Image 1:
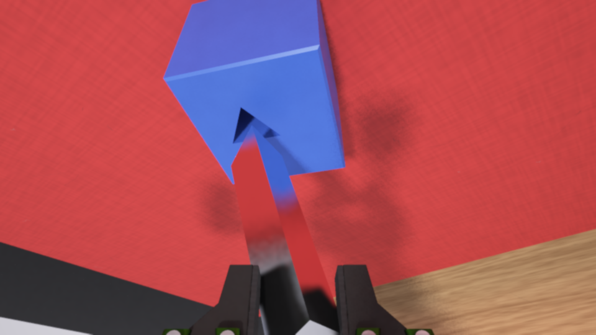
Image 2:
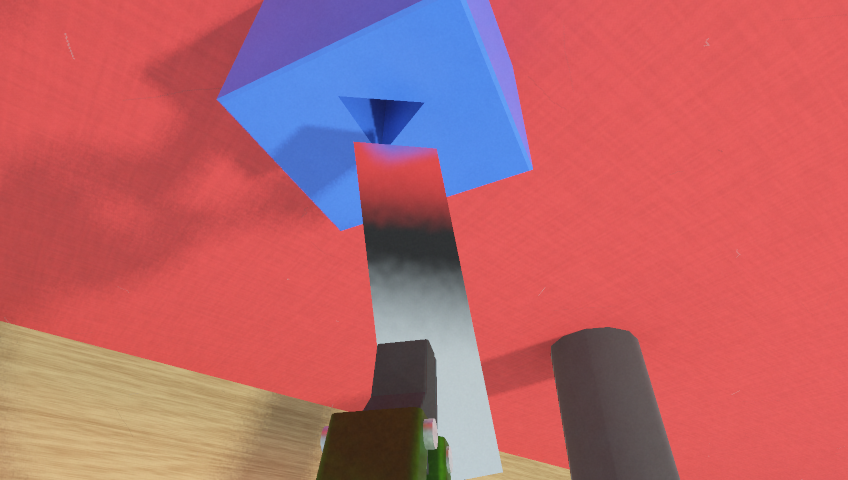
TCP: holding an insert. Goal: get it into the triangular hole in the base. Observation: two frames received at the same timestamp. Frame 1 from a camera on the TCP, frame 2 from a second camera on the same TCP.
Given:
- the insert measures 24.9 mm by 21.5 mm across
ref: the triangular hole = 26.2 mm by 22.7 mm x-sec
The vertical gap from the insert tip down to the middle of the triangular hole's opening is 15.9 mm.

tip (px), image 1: (255, 149)
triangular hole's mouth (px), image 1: (251, 129)
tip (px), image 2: (389, 160)
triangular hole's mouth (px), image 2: (381, 119)
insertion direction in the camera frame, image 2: [0.01, -0.78, 0.63]
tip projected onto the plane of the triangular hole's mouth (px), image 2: (392, 126)
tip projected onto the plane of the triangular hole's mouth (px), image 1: (257, 125)
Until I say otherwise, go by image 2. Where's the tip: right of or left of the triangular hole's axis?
right
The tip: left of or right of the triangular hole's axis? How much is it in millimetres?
4 mm right
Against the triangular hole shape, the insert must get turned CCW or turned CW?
CCW
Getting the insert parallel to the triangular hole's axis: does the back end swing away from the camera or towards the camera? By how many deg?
13 degrees towards
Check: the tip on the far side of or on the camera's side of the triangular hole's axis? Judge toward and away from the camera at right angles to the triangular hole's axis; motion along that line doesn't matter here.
far side
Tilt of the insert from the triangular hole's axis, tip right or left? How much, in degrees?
11 degrees left
